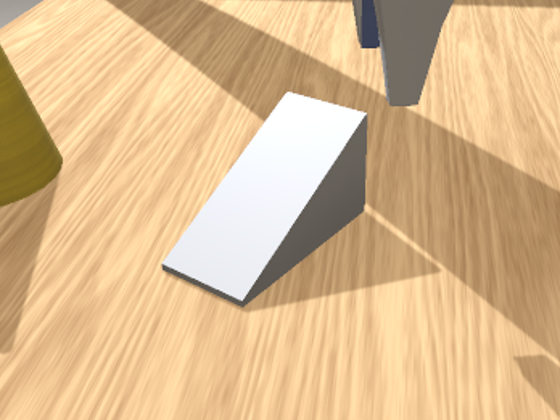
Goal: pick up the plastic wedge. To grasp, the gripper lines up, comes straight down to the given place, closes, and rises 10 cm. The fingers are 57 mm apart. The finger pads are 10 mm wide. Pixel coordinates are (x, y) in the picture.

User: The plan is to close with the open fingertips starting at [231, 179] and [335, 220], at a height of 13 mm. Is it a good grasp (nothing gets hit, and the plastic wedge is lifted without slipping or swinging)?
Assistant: Yes.
